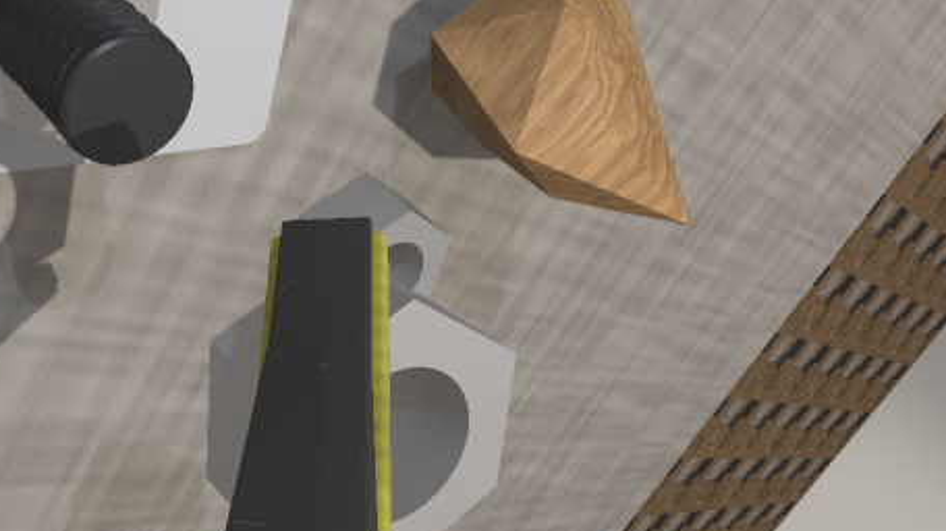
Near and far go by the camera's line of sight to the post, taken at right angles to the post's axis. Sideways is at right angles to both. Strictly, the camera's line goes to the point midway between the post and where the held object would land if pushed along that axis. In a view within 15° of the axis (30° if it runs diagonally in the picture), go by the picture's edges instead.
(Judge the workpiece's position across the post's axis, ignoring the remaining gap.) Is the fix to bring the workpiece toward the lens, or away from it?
Toward the lens, 20.4 mm.
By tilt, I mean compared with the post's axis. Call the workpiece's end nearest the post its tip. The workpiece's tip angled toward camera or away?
away
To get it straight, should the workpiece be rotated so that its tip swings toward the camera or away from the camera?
Toward the camera
